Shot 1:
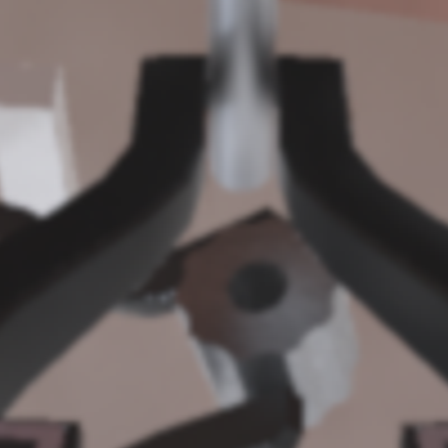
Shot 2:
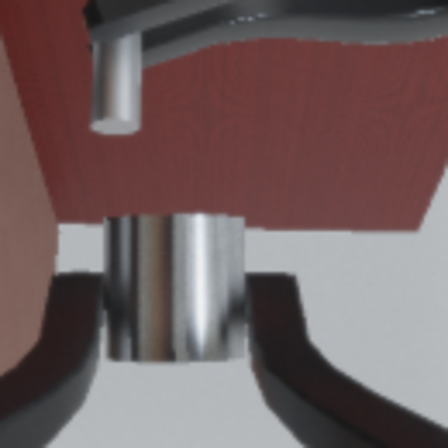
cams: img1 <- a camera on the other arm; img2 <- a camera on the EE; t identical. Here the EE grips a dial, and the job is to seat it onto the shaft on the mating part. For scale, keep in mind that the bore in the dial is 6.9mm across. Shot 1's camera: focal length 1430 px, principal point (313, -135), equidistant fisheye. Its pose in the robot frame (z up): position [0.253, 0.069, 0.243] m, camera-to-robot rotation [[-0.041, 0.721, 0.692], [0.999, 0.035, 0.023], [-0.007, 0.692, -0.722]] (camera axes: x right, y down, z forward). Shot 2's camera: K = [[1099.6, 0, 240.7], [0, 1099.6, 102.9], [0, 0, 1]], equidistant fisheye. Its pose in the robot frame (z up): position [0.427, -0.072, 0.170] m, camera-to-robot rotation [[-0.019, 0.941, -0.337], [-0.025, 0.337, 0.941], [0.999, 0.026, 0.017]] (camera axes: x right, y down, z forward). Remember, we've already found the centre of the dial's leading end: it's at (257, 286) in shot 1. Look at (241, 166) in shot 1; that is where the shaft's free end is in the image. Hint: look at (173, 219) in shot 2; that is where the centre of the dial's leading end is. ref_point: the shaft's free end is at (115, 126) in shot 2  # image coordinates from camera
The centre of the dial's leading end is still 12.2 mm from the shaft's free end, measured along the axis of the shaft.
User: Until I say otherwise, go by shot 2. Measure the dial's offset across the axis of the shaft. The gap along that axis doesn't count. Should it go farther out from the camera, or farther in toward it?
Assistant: Farther in toward the camera, 1.6 mm.

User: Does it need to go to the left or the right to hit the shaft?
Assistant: left

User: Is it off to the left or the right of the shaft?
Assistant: right

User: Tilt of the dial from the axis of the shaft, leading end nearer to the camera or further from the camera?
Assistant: Nearer

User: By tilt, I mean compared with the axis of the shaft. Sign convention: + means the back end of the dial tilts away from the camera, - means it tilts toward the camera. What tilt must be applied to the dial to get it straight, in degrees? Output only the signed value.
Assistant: -10

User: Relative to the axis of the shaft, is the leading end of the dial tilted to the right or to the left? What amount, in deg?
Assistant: Left, 1°
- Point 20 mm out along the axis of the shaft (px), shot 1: (241, 265)
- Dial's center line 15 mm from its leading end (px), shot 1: (278, 351)
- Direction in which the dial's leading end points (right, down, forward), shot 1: [-0.13, -0.74, -0.66]
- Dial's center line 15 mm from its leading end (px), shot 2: (174, 333)
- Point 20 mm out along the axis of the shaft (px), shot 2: (112, 275)
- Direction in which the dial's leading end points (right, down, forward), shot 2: [-0.02, -0.99, 0.17]
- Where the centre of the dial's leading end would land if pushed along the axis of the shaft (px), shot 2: (173, 131)
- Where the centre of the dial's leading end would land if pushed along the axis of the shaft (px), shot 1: (258, 226)
